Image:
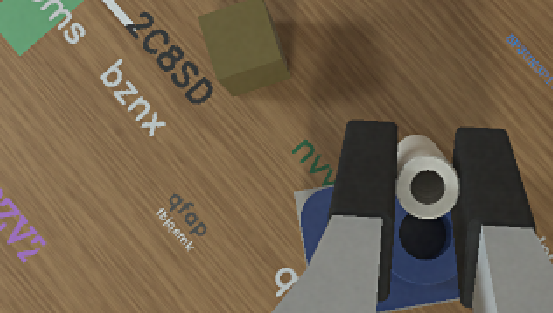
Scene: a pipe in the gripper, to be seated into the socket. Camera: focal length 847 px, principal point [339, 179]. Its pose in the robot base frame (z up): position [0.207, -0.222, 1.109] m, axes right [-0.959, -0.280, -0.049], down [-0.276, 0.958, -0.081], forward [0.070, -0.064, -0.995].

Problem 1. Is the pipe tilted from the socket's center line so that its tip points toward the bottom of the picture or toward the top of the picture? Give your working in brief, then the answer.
Tip at [416, 156]
50 mm back along its center line: [423, 174]
If it were straight, that would be at [426, 131]
The difference has a component of 42.7 px toward the bottom of the picture
At about 4.63 px/mm, that's 42.7 / 4.63 = 9.2 mm
Its back end leans asin(9.2 / 50) = 11° that way, so its tip points toward the top of the picture
So: up
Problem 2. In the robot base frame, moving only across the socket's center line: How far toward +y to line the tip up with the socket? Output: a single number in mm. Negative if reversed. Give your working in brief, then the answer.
Move to the right ≈ 2.6 mm, along [-0.96, -0.28, 0.00]
Move toward the bottom of the picture ≈ 20.8 mm, along [-0.28, 0.96, 0.00]
y: 2.6 × -0.28 + 20.8 × 0.96 = 19.2 mm
So: 19.2
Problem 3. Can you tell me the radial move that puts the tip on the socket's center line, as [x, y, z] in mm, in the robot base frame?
[-8.4, 19.3, 0.0]
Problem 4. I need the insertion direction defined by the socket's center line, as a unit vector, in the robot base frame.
[0.00, 0.00, -1.00]
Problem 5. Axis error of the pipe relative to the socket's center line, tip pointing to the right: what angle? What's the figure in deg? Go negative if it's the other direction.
1
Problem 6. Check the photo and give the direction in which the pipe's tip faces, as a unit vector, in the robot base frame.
[0.04, -0.18, -0.98]
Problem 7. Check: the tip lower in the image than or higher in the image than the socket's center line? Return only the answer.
higher
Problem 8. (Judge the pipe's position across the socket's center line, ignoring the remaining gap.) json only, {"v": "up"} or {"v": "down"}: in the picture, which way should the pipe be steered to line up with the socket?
{"v": "down"}
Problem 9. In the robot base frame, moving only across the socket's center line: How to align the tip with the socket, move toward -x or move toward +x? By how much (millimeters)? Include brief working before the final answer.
Move to the right ≈ 2.6 mm, along [-0.96, -0.28, 0.00]
Move toward the bottom of the picture ≈ 20.8 mm, along [-0.28, 0.96, 0.00]
x: 2.6 × -0.96 + 20.8 × -0.28 = -8.3 mm
So: -x, 8.3 mm
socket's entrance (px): [425, 233]
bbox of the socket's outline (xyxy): [399, 206, 452, 260]
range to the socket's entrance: 23.7 cm
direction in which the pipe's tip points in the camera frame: [0.06, -0.10, 0.99]
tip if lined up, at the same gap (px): [426, 233]
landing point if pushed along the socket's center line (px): [415, 158]
